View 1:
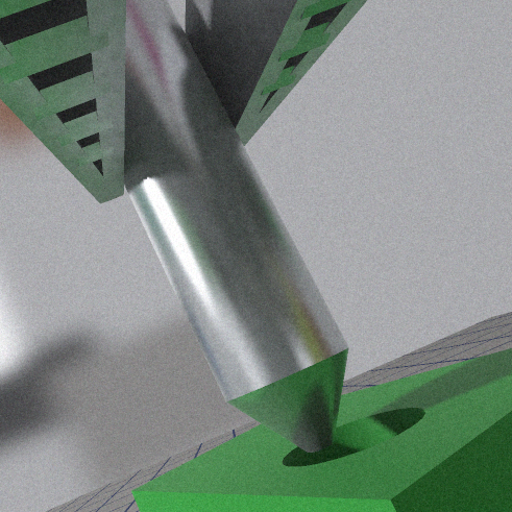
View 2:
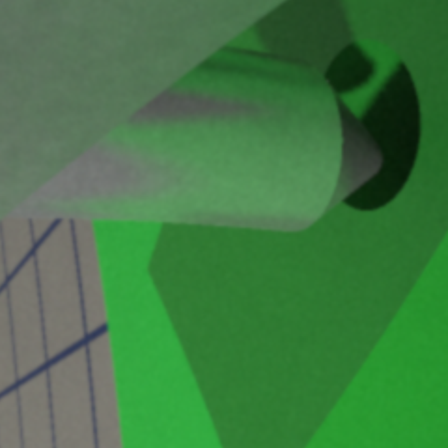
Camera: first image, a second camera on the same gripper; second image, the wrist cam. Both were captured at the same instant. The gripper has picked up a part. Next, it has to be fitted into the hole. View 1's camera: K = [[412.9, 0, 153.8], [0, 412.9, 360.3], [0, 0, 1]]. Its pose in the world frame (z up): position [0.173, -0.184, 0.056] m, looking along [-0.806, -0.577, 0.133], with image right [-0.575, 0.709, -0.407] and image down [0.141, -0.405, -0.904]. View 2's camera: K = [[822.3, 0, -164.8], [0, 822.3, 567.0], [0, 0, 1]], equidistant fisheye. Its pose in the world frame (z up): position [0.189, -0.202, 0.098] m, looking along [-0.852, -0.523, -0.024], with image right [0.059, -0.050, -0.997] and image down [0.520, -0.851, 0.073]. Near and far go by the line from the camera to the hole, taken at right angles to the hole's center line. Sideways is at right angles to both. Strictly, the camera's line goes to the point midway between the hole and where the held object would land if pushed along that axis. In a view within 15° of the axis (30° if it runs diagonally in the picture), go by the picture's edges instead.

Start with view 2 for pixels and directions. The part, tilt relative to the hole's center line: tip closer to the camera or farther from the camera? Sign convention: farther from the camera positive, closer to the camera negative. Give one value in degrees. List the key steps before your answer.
If it were straight, the part would be seen about 51° from end-on
It's seen about 51° from end-on
Its tail end leans 51 - 51 = 0°
Answer: 0
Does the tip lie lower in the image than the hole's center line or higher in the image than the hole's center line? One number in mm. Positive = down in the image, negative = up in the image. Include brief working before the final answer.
Tip at (370, 157), hole at (363, 124)
Gap along the axis ≈ 0.1 mm
Pushed straight in, it lands at (372, 158)
Its miss has a component of 31.5 px down in the image
Scale that way ≈ 10.21 px/mm
Offset = 31.5 / 10.21 = 3.1 mm
Answer: 3.1
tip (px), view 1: (320, 446)
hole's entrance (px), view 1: (348, 436)
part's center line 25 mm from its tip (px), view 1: (231, 266)
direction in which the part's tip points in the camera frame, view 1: [0.41, 0.90, -0.13]
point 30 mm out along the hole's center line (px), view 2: (72, 86)
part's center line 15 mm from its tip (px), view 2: (238, 137)
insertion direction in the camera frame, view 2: [1.00, -0.07, 0.02]
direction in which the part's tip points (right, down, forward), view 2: [1.00, -0.07, 0.02]
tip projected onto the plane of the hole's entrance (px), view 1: (320, 448)
